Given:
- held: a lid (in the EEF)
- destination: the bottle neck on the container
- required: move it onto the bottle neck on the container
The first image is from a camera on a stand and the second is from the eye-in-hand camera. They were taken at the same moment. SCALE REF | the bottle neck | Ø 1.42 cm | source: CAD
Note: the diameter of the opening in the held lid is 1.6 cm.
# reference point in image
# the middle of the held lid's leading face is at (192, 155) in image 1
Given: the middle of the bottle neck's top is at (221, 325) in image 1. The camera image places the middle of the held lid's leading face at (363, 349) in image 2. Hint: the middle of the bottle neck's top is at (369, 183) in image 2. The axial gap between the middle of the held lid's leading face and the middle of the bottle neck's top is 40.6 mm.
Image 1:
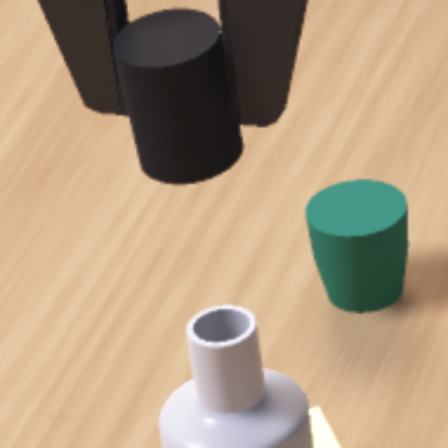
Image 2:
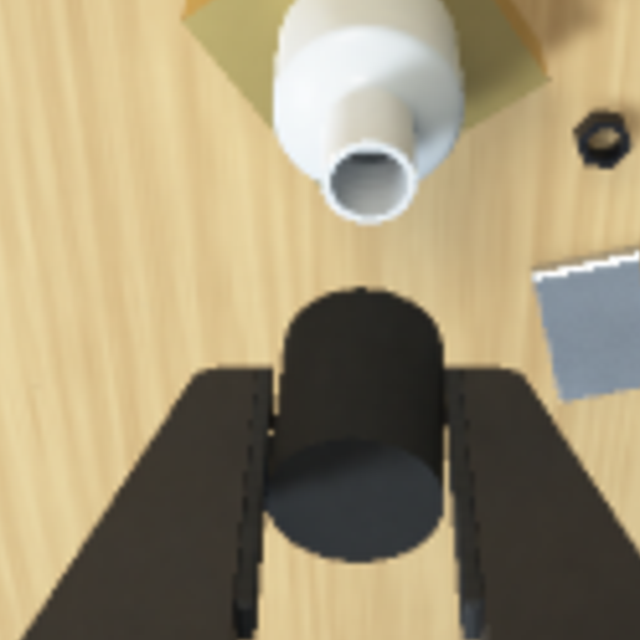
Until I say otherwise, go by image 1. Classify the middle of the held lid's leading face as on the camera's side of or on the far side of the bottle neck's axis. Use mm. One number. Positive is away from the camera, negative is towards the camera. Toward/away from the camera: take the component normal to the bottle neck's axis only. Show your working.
Image 1: leading end at (192, 155), bottle neck at (221, 325)
Image 2: leading end at (363, 349), bottle neck at (369, 183)
Let g be the gap along the axis, d the offset away from image 1's camera, and s the offset to the right in image 1
s ≈ -0.9 mm
In image 1 it looks 33.4 mm out along the axis: 0.82 g + 0.58 d = 33.4
In image 2 it looks 20.9 mm out along the axis: 0.51 g - 0.79 d - 0.34 s = 20.9
Solving: g = 40.6 mm, d = 0.2 mm
Final answer: +0.2
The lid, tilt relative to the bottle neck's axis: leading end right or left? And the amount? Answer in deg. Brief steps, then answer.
Leading end at (192, 155)
20 mm back along its center line: (173, 68)
If it were straight, that would be at (178, 66)
The difference has a component of 6.0 px left
At about 5.33 px/mm, that's 6.0 / 5.33 = 1.1 mm
Its back end leans asin(1.1 / 20) = 3° that way, so its leading end points right
Final answer: Right, 3°
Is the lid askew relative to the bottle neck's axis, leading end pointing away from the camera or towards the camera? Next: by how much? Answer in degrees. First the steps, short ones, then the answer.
Leading end at (192, 155)
20 mm back along its center line: (173, 68)
If it were straight, that would be at (178, 66)
The difference has a component of 1.5 px towards the camera
At about 2.65 px/mm, that's 1.5 / 2.65 = 0.6 mm
Its back end leans asin(0.6 / 20) = 2° that way, so its leading end points away from the camera
Final answer: Away, 2°
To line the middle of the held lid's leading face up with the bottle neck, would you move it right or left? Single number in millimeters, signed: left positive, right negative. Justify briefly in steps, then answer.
Leading end at (192, 155), bottle neck at (221, 325)
Gap along the axis ≈ 40.6 mm
Pushed straight on, it lands at (216, 325)
Its miss has a component of 4.4 px left
Scale that way ≈ 5.03 px/mm
Offset = 4.4 / 5.03 = 0.9 mm
Final answer: -0.9
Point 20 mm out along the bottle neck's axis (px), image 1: (209, 243)
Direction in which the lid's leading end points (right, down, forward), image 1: [0.10, 0.82, 0.57]
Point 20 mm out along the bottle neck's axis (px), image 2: (370, 258)
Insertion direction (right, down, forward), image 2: [0.00, -0.62, 0.79]
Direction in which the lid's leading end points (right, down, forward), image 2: [0.04, -0.66, 0.75]
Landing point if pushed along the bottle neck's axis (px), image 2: (363, 184)
